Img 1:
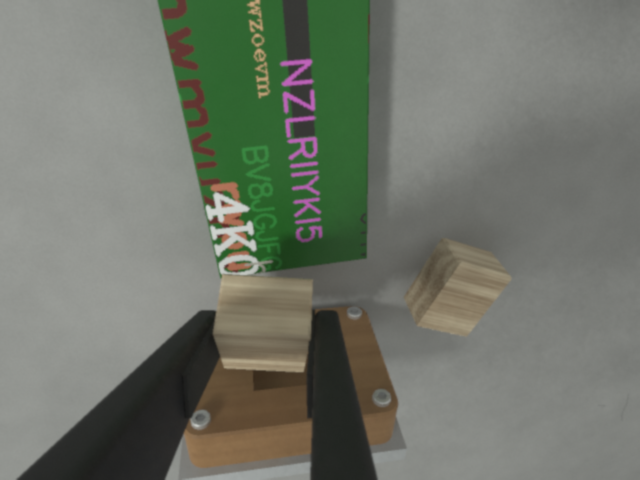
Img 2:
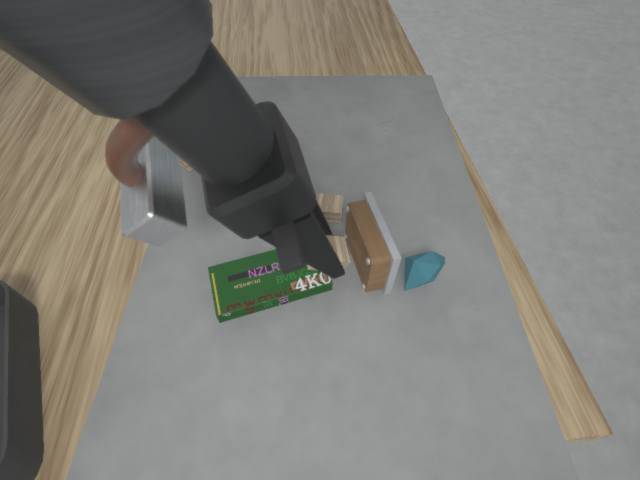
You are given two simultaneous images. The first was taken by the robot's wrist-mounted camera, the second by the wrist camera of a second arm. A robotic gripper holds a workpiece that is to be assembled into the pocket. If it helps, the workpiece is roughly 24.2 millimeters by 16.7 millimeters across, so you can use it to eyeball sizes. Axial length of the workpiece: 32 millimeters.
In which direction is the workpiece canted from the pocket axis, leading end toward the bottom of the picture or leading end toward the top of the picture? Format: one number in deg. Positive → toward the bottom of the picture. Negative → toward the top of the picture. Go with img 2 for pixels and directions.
13
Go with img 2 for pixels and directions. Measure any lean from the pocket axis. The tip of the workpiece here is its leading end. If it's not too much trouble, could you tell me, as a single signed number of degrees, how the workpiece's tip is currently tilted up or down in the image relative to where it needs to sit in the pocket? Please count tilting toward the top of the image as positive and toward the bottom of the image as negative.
-13°
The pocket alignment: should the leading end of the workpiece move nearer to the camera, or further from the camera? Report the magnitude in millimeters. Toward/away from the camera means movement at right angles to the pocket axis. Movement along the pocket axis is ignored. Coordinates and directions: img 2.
Further, 6 mm
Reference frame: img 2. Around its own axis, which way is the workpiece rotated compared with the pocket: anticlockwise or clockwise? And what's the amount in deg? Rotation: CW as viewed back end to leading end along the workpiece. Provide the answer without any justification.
Clockwise, 9°
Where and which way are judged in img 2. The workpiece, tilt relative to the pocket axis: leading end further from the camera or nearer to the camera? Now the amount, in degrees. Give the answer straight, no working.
Further, 21°
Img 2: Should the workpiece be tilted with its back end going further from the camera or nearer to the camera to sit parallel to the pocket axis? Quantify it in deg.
Further, 21°
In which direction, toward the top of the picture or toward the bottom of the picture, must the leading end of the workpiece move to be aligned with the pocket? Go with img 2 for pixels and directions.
Up
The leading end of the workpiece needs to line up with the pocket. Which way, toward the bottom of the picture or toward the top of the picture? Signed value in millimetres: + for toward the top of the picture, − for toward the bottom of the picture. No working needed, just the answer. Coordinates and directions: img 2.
5
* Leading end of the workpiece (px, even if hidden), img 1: (266, 344)
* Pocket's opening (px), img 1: (289, 365)
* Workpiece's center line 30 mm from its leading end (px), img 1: (265, 307)
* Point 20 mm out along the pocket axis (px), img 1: (288, 323)
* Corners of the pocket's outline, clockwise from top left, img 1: (251, 350), (321, 343), (329, 382), (253, 390)
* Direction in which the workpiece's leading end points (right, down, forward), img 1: [-0.09, 0.52, 0.85]
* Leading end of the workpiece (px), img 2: (343, 254)
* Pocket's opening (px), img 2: (356, 245)
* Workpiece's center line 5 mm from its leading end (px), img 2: (338, 253)
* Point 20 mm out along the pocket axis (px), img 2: (334, 250)
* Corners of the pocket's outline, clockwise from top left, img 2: (352, 228), (361, 251), (359, 263), (351, 240)
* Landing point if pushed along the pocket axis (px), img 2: (359, 250)
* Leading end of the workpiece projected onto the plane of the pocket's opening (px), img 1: (268, 374)
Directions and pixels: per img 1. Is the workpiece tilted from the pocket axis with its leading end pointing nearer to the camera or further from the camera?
Further
